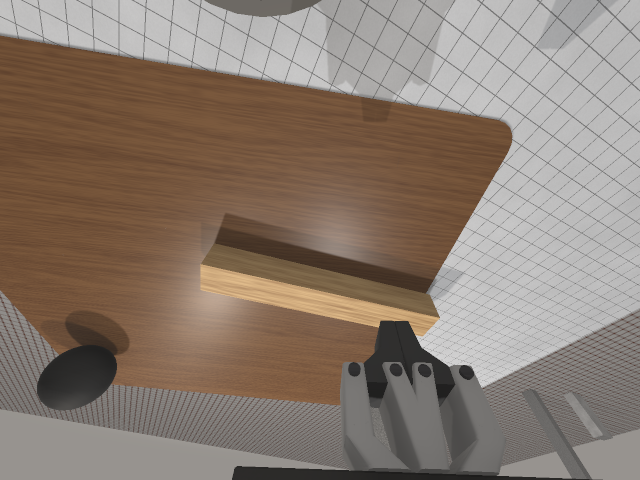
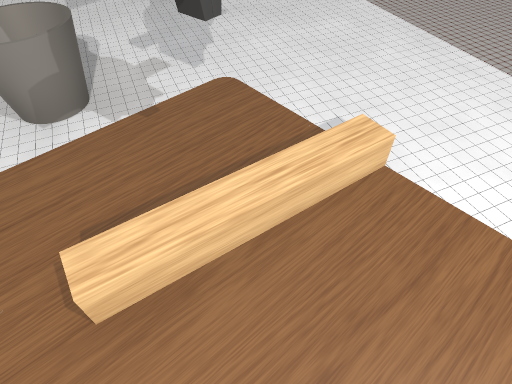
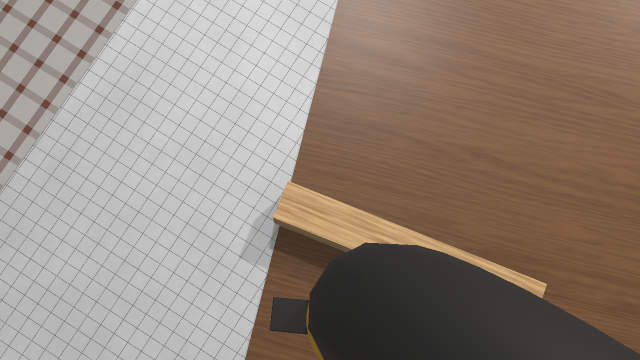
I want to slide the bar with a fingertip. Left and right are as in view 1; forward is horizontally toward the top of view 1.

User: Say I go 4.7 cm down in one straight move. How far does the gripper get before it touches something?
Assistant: All the way
